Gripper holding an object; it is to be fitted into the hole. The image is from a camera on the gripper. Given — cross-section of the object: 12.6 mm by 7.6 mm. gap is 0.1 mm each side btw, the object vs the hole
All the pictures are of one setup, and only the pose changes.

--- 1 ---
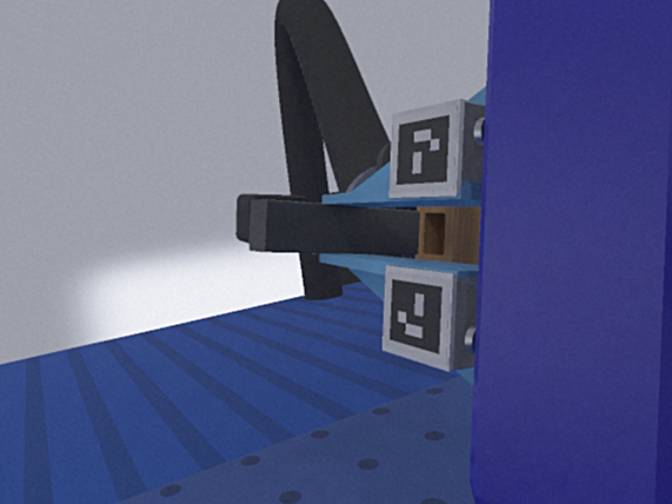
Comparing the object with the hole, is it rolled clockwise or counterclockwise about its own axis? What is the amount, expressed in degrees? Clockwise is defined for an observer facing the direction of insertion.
0°
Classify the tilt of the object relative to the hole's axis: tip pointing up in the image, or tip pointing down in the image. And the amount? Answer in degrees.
0°
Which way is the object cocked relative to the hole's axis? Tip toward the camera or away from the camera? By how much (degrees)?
0°
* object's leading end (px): (409, 232)
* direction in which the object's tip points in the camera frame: [0.86, 0.04, 0.51]

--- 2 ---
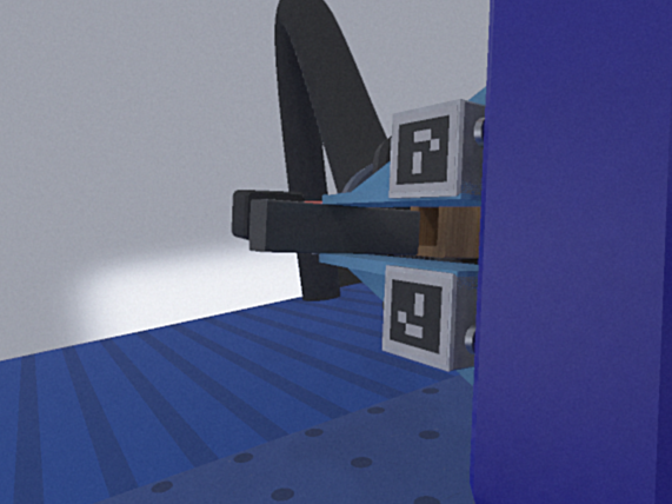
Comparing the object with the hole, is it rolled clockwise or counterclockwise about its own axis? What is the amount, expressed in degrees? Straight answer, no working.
0°
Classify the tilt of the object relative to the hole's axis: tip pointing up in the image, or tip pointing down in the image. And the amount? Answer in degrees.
up, 1°
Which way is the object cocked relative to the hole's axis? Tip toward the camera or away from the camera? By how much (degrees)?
0°
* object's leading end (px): (409, 232)
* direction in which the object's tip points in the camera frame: [0.86, 0.04, 0.51]

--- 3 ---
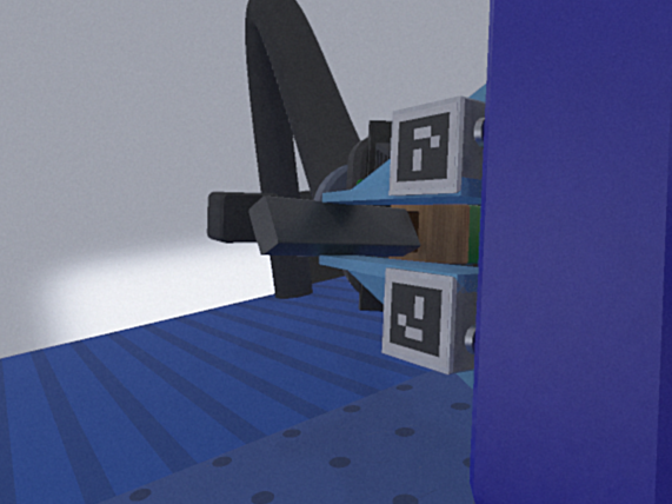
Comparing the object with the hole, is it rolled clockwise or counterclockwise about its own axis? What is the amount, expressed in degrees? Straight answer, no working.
counterclockwise, 29°
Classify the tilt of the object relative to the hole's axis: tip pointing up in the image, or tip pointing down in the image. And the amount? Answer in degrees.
0°
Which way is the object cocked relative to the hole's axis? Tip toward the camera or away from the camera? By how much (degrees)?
away, 1°
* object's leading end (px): (403, 232)
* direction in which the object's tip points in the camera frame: [0.81, 0.05, 0.58]

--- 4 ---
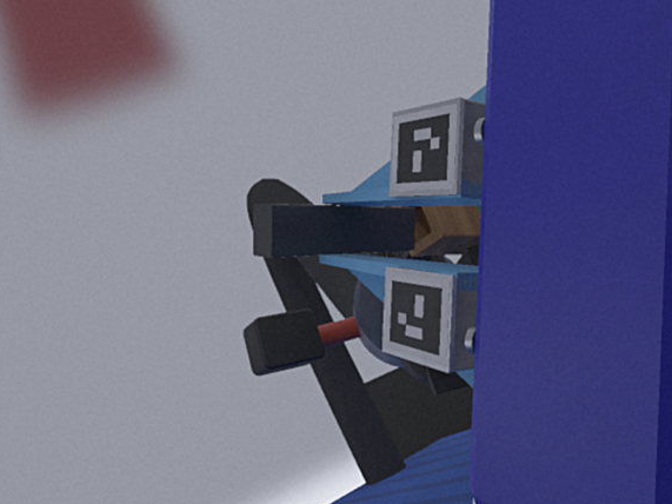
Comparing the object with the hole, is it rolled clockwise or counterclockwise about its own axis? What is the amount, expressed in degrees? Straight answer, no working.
clockwise, 30°
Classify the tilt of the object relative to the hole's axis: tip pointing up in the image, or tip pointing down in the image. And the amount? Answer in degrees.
up, 1°
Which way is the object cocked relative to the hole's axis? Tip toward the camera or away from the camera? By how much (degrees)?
away, 6°
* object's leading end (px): (404, 228)
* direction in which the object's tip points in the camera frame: [0.82, 0.00, 0.57]

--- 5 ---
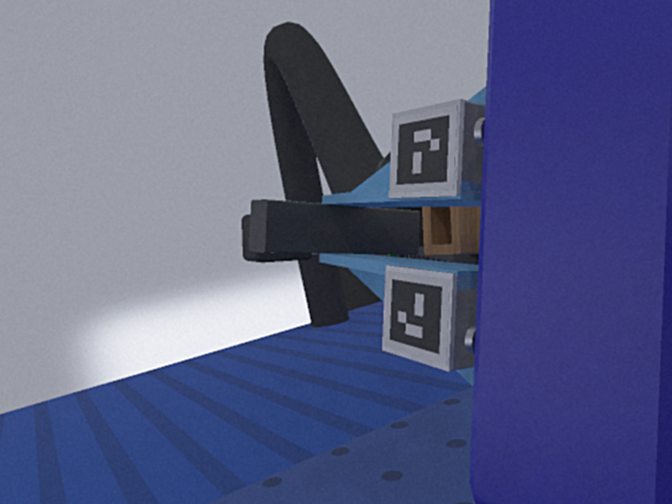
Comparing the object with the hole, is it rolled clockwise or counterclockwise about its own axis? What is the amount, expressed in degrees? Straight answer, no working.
clockwise, 6°
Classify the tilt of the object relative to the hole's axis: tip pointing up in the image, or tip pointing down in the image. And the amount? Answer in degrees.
down, 1°
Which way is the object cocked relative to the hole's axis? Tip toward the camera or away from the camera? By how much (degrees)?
0°
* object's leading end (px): (409, 232)
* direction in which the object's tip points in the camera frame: [0.86, 0.04, 0.51]

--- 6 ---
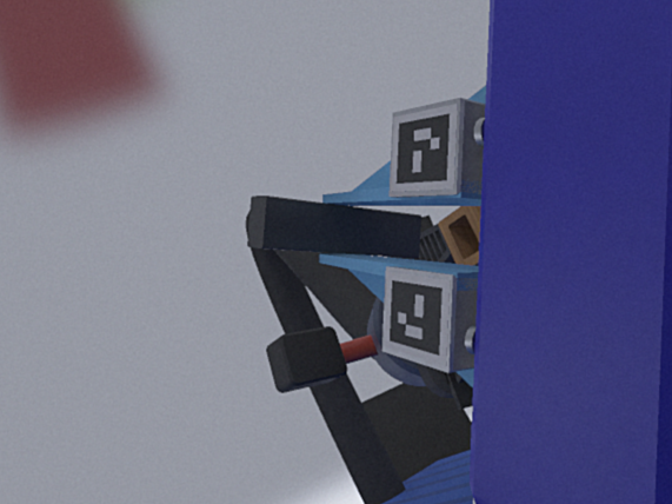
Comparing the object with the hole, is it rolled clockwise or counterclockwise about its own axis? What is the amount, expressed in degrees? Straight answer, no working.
clockwise, 32°
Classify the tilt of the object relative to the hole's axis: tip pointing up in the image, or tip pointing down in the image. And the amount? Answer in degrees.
down, 2°
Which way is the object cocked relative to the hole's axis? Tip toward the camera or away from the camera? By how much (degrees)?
toward, 1°
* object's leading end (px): (410, 236)
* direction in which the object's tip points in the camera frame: [0.87, 0.08, 0.49]
